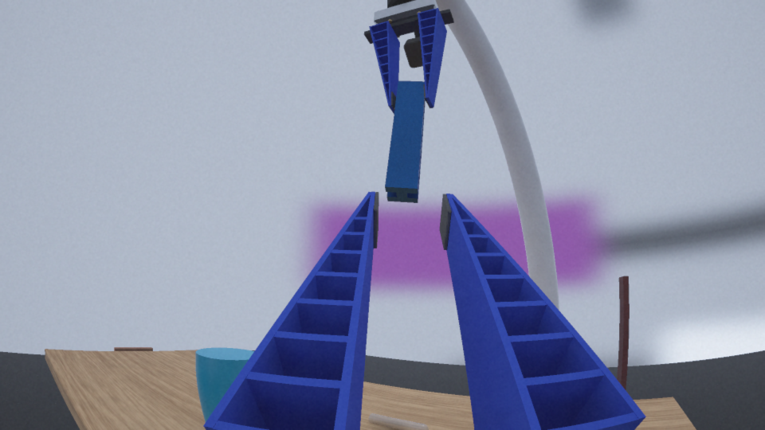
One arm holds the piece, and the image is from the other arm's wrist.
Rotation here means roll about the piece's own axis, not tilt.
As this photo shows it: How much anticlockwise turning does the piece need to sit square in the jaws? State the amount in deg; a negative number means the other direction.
16.7

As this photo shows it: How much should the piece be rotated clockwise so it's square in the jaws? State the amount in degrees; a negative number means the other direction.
-16.7

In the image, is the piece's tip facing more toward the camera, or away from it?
Toward

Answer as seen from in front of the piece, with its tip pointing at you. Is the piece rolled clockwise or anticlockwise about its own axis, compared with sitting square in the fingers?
Clockwise
